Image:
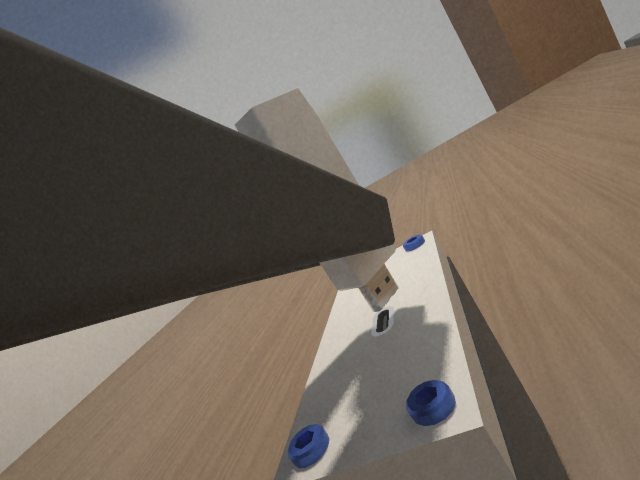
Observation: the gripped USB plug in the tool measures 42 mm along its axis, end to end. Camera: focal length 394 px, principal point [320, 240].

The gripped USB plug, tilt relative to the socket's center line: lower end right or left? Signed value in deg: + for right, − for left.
0
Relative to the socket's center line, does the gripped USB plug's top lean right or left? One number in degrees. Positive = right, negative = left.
0
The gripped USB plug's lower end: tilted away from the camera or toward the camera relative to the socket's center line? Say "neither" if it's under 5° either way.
neither
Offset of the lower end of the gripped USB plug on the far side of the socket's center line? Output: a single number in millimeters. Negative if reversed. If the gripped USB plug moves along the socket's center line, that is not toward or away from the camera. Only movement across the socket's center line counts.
-1.4
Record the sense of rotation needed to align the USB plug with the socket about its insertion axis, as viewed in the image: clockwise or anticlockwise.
anticlockwise
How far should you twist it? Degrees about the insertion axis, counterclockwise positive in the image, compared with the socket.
+32
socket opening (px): [382, 320]
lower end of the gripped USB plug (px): [386, 299]
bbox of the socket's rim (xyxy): [376, 309, 389, 332]
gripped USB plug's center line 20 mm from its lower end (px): [333, 213]
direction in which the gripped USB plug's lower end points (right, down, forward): [0.53, 0.83, 0.17]
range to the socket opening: 8.2 cm
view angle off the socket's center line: 66°
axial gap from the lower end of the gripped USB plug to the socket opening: 4.0 mm
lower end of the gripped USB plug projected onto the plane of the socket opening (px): [396, 316]
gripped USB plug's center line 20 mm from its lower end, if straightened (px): [333, 213]
